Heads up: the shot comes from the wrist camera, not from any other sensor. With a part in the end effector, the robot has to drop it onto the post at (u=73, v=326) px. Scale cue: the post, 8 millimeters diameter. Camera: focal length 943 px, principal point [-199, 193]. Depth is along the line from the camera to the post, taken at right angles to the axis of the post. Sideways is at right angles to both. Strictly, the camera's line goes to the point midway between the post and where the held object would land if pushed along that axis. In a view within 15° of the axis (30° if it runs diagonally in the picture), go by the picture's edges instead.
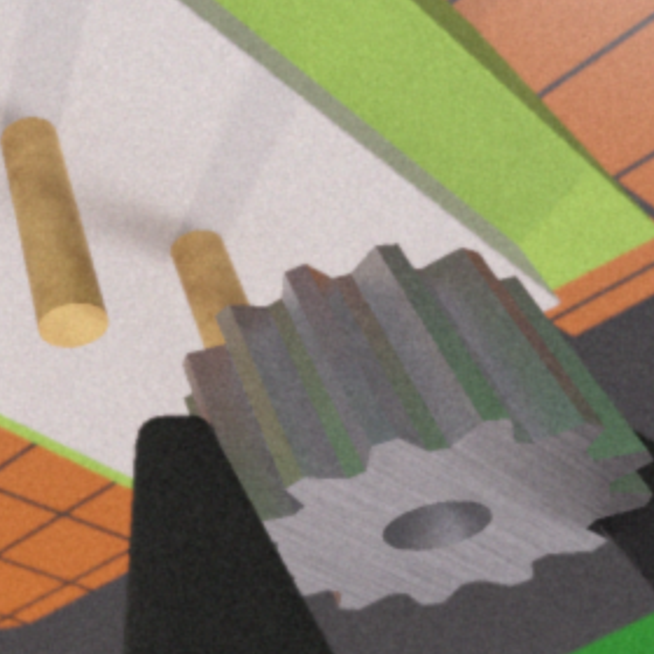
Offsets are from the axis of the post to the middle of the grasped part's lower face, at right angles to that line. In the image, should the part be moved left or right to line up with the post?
Left

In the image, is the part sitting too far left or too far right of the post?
Right

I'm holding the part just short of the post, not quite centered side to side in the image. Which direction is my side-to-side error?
Rightward.
